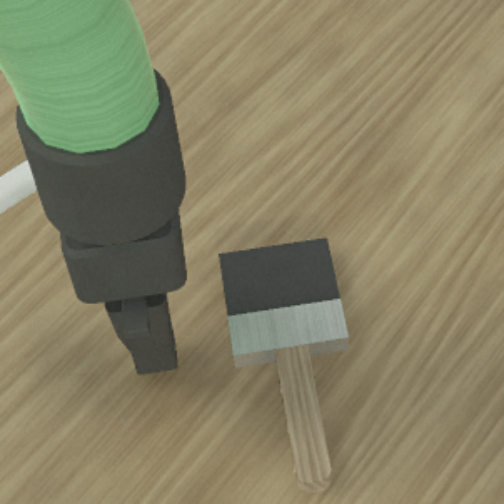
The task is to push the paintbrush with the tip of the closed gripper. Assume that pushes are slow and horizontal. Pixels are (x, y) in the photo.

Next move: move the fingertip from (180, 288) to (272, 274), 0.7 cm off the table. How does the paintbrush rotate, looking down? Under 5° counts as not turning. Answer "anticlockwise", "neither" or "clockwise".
clockwise
